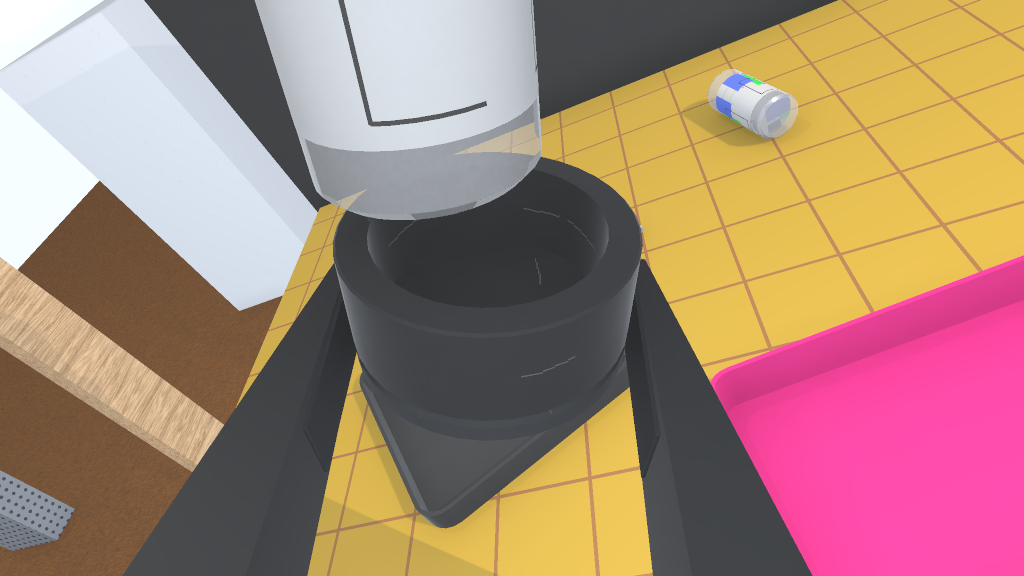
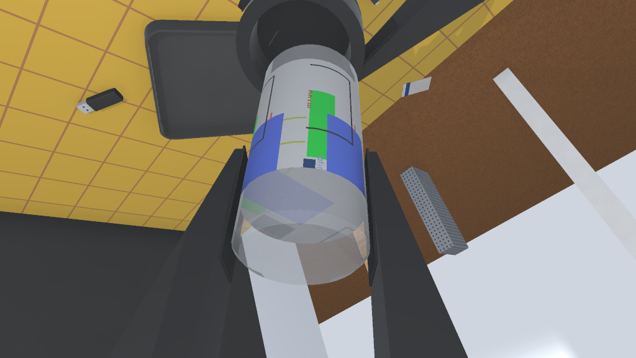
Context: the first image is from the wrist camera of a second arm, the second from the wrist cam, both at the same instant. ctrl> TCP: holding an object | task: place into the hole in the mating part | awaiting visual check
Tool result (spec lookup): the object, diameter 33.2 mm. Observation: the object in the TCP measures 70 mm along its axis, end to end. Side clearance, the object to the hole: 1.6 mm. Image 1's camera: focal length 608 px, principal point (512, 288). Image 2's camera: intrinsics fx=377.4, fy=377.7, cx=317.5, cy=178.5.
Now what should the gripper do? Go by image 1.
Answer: Swing the object's back end 5° right and 5° to the near side, pivoting on its leading end. Shift the object 0.80 cm right and 0.39 cm to the near side. Then push it straight in.
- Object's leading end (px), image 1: (430, 169)
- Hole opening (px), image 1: (488, 225)
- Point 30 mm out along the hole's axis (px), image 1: (481, 20)
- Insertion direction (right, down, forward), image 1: [0.00, 0.75, 0.66]
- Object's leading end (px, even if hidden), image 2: (311, 84)
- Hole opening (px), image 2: (300, 53)
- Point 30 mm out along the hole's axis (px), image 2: (292, 96)
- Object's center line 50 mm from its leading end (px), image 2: (304, 193)
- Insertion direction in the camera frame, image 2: [0.04, -0.67, 0.74]
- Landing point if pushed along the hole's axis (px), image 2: (312, 73)
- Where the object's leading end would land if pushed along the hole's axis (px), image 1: (435, 214)
